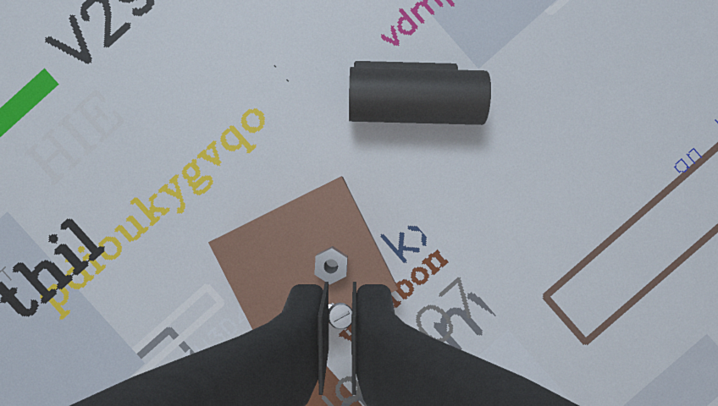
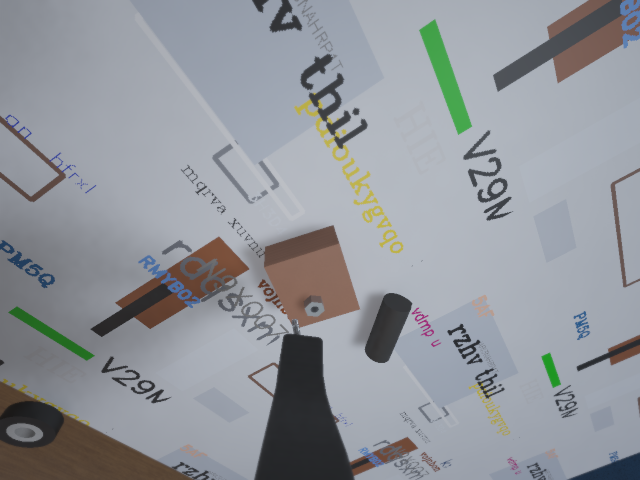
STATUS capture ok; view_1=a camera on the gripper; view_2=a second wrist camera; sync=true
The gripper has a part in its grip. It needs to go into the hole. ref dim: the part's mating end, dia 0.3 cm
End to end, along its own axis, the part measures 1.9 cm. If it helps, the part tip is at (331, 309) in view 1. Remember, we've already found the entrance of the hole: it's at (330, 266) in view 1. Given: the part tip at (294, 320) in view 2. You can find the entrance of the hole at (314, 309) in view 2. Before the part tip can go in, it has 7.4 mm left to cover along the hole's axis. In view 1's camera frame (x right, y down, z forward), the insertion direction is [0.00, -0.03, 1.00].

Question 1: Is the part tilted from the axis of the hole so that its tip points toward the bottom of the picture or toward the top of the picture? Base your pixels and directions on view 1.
down
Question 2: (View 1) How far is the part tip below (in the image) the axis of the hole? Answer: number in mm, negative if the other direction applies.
9.8
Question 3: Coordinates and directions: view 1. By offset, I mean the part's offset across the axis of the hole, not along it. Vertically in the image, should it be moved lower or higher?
Higher
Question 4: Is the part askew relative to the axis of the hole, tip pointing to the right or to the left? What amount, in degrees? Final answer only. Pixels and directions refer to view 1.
9 degrees left
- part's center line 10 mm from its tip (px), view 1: (336, 312)
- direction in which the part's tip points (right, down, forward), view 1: [-0.15, 0.10, 0.98]
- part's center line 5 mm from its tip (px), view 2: (296, 330)
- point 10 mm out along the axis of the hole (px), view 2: (317, 325)
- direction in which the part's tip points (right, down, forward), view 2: [-0.21, -0.63, 0.74]
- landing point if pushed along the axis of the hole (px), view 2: (293, 309)
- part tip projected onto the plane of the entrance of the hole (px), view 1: (333, 303)
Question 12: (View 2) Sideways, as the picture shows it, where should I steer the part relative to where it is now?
Further right
